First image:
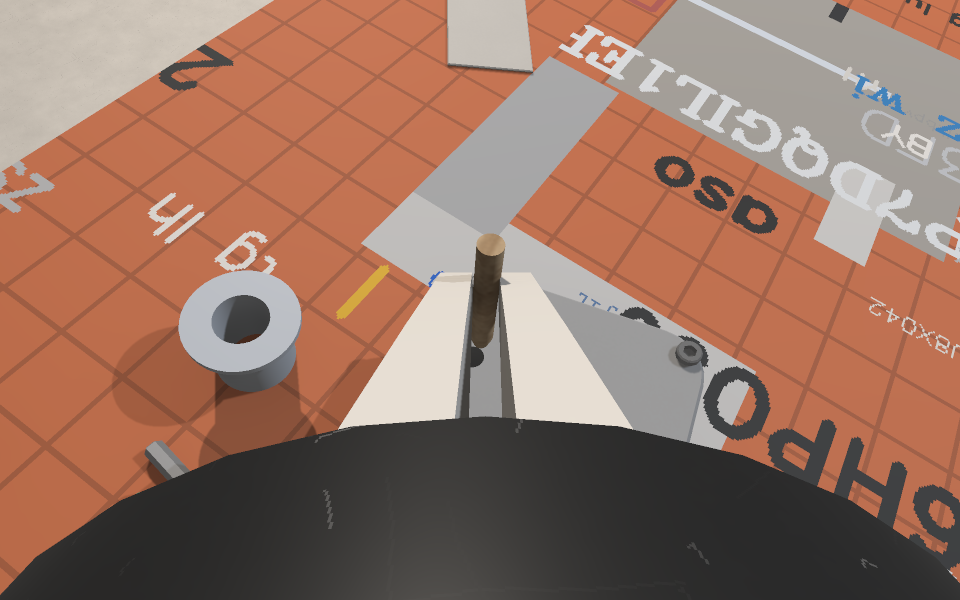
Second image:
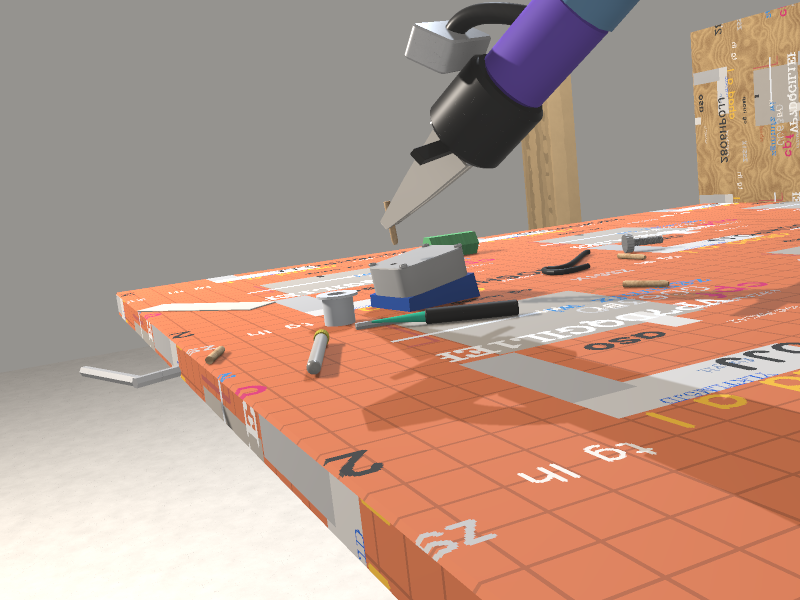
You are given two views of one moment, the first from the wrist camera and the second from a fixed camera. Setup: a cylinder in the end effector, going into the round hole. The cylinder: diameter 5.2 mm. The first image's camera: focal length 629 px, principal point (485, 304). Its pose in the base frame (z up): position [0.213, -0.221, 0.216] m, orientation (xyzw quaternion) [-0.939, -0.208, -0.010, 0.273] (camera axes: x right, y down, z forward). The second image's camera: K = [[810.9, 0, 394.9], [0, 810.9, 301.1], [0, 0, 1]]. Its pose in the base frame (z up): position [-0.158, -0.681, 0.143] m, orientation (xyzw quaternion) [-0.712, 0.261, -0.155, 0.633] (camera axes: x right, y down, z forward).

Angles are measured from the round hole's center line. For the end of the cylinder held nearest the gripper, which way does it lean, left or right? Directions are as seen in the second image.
right
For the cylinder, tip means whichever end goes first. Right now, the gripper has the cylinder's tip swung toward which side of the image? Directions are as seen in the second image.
Left
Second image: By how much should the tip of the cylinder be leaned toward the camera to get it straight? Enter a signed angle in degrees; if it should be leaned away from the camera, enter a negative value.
-3°
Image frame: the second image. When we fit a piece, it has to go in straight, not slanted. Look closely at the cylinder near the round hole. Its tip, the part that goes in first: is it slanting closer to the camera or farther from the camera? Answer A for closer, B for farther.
A
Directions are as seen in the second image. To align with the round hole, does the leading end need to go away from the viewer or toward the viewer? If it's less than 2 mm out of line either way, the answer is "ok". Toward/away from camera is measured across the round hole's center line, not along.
ok
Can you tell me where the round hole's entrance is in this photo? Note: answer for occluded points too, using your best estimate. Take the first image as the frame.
(472, 356)
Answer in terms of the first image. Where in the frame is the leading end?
(480, 341)
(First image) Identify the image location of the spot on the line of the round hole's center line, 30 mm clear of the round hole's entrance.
(469, 286)
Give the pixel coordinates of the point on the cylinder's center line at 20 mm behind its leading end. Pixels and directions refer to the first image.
(486, 290)
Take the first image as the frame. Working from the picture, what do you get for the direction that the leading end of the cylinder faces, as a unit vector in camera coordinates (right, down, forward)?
[-0.06, 0.56, 0.83]
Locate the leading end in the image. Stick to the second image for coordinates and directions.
(395, 244)
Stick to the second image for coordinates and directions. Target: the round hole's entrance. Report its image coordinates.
(393, 264)
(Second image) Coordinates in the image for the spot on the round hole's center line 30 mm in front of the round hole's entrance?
(384, 227)
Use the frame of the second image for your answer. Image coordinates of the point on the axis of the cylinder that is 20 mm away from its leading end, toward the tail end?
(390, 219)
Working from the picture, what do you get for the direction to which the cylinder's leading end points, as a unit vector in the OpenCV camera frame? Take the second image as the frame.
[0.20, 0.96, 0.18]
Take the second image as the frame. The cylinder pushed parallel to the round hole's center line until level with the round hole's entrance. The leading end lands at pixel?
(399, 262)
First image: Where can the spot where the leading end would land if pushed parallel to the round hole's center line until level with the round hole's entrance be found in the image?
(481, 373)
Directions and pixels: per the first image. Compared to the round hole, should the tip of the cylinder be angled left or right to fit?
Right.
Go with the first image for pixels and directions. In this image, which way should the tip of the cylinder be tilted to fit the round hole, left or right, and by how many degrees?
Right, 3 degrees
